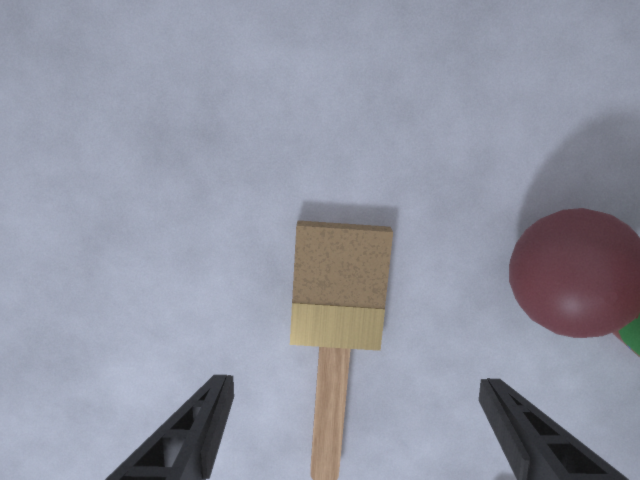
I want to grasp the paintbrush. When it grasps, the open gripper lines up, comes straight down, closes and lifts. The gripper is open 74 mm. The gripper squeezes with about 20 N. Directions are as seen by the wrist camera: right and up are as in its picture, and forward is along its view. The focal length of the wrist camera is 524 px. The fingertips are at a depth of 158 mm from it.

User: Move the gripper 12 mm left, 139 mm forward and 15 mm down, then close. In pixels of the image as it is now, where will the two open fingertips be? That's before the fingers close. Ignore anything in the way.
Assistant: (253, 343) and (384, 345)

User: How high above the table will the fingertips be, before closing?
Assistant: 17 mm

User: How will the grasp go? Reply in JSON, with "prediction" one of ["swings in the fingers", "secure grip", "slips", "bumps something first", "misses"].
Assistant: {"prediction": "misses"}
